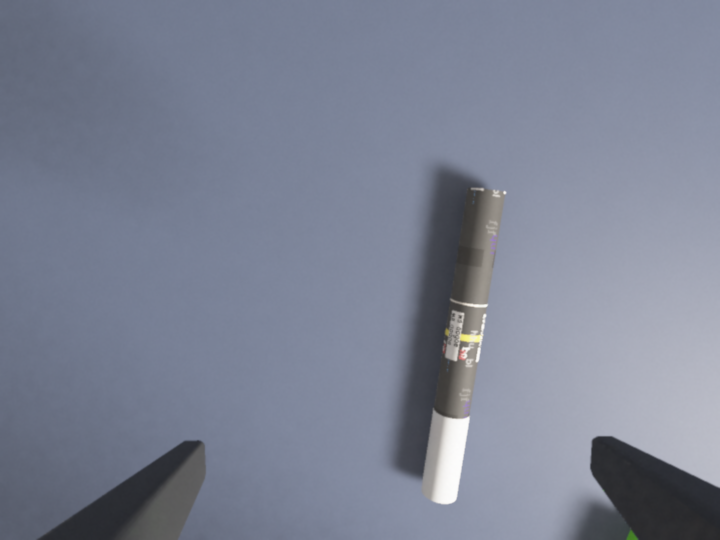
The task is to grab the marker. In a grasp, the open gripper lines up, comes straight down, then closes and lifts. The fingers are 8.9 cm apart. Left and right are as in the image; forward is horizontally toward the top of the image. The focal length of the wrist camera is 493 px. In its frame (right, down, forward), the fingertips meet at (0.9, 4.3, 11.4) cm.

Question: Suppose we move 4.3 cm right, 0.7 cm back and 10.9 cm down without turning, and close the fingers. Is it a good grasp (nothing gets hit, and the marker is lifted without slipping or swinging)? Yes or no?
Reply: Yes

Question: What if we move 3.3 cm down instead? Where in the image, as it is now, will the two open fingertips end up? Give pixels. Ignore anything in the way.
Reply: (238, 401) and (538, 399)
